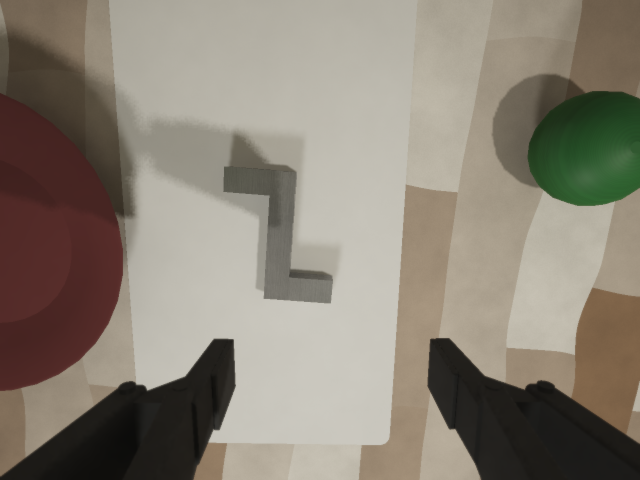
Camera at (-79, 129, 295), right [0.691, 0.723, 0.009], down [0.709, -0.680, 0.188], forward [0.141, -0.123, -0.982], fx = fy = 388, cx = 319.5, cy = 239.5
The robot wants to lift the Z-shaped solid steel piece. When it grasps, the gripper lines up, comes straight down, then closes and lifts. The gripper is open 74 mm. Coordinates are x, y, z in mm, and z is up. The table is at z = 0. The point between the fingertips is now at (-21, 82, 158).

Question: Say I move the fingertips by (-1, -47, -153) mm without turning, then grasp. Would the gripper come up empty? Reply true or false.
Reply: true

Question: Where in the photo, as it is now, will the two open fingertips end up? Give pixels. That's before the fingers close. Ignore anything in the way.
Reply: (232, 303) and (326, 302)

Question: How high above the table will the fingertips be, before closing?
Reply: 6 mm

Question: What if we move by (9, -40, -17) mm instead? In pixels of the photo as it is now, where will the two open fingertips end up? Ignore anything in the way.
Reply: (193, 415) and (361, 415)

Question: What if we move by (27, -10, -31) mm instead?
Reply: (275, 380) and (430, 380)
